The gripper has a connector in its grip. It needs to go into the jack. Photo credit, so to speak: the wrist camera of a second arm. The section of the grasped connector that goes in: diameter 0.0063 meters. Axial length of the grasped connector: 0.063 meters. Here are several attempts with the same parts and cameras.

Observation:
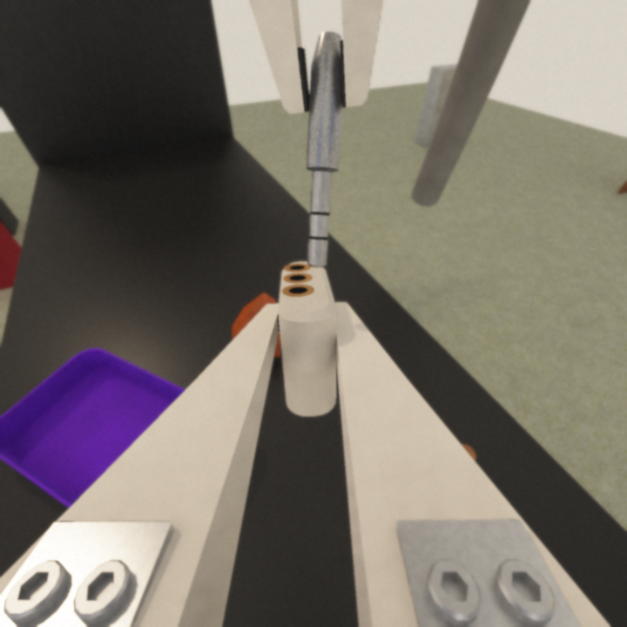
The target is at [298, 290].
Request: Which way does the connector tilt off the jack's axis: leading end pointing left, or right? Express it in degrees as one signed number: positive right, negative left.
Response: -5
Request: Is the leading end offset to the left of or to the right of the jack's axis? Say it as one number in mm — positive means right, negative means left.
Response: 7
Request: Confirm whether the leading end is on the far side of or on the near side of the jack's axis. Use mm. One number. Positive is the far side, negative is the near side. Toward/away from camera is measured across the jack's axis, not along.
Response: -1
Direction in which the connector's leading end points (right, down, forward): [-0.06, 0.96, 0.28]

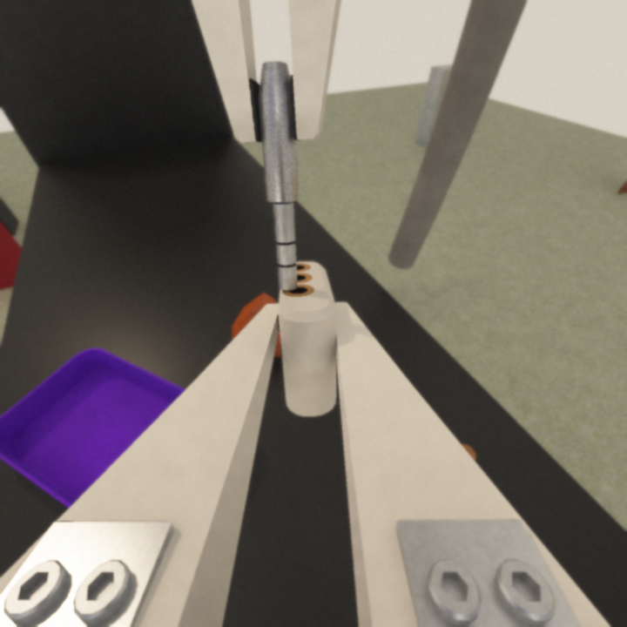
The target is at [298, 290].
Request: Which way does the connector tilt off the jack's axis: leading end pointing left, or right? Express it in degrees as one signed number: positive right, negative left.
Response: -1
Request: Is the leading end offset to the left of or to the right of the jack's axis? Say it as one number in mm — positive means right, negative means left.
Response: -3
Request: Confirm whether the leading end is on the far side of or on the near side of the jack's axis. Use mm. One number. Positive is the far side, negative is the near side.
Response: 1
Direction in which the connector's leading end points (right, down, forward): [0.02, 0.89, 0.46]

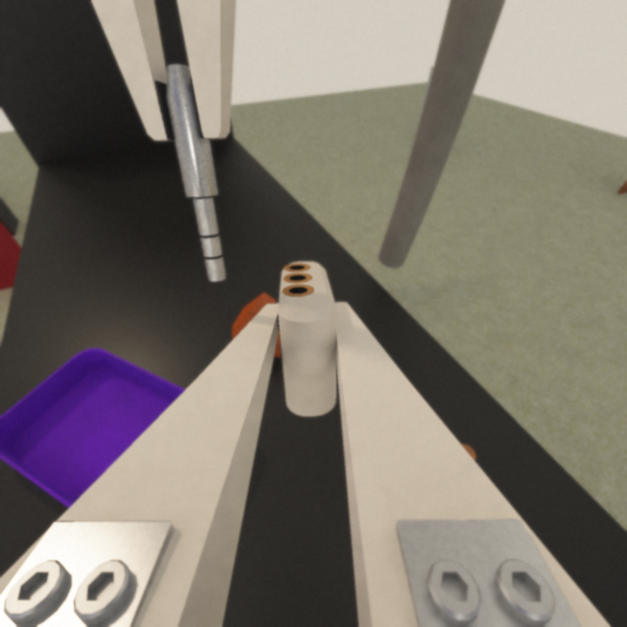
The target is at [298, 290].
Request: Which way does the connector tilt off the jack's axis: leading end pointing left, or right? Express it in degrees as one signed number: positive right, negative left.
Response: 0
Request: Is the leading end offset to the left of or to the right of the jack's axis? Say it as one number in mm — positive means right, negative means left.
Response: -28
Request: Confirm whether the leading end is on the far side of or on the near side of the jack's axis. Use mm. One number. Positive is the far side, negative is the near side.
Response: 13
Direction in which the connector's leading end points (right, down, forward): [0.03, 0.89, 0.45]

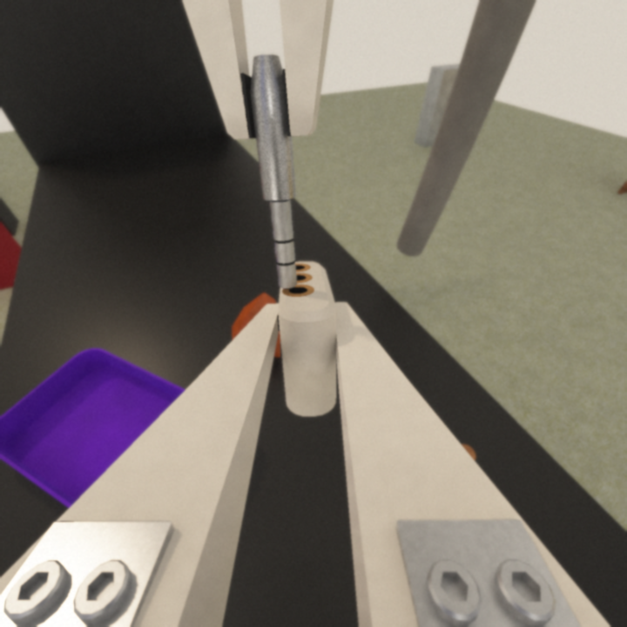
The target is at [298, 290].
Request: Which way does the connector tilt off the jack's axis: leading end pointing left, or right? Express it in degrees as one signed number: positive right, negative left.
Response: 1
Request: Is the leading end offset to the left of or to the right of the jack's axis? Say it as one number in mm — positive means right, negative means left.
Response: -3
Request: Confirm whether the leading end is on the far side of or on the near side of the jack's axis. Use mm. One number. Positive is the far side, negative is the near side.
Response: 1
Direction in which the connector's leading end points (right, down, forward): [0.05, 0.87, 0.49]

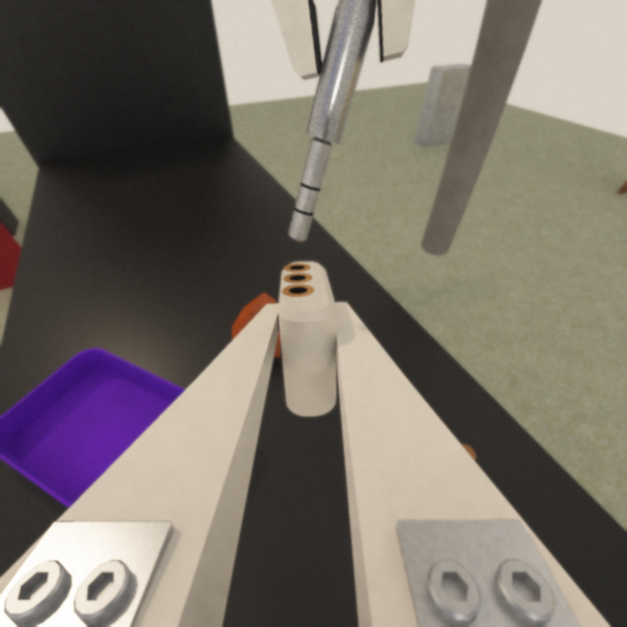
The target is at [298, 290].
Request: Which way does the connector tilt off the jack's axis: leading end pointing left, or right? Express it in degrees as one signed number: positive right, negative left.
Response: -17
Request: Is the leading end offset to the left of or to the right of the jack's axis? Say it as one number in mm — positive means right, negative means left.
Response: 0
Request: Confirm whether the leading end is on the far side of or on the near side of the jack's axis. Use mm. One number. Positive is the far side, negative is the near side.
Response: 2
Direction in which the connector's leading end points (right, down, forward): [-0.27, 0.82, 0.50]

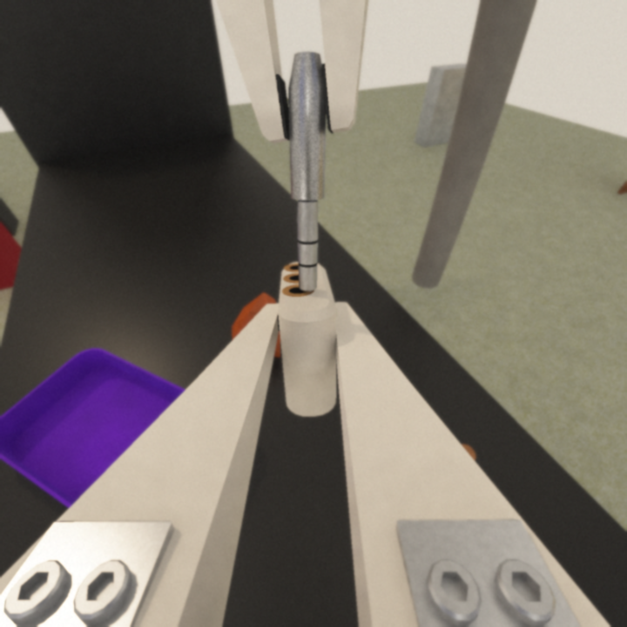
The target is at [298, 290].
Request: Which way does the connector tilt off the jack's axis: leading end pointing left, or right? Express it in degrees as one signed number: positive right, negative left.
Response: -2
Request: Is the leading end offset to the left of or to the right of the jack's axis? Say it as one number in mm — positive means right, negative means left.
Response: 3
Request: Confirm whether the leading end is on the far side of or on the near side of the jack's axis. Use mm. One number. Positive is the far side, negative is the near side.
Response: -2
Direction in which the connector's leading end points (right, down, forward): [-0.01, 0.88, 0.47]

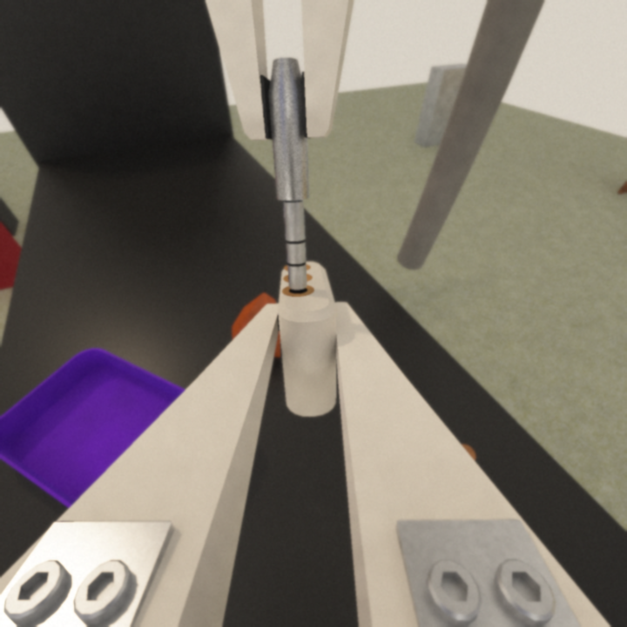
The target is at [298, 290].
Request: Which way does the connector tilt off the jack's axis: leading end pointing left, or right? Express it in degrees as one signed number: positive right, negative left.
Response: 0
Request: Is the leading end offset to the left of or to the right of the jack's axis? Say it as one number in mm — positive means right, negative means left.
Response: 0
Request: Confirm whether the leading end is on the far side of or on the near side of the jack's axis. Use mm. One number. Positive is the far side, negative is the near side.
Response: 0
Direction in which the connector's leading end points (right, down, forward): [0.03, 0.89, 0.45]

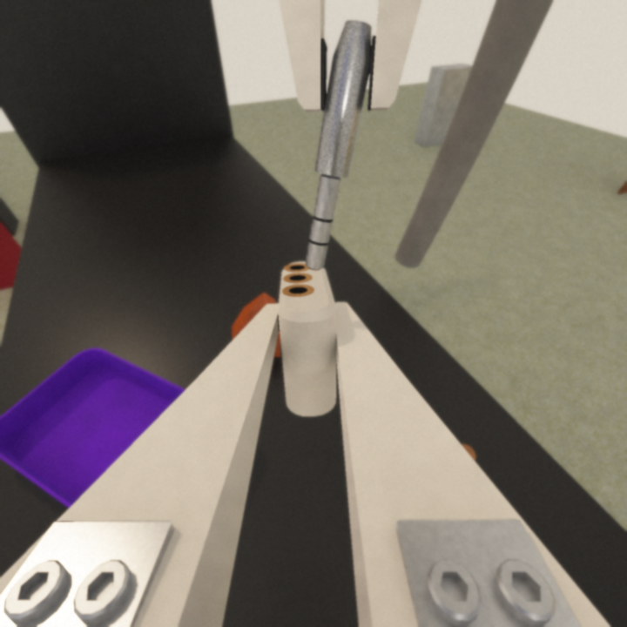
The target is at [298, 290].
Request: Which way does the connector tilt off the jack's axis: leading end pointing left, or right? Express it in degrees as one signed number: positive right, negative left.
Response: -11
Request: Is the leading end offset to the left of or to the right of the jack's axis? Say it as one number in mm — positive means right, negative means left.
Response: 6
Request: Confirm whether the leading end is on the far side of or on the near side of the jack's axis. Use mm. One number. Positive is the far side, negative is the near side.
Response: 1
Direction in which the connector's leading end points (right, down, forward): [-0.17, 0.86, 0.49]
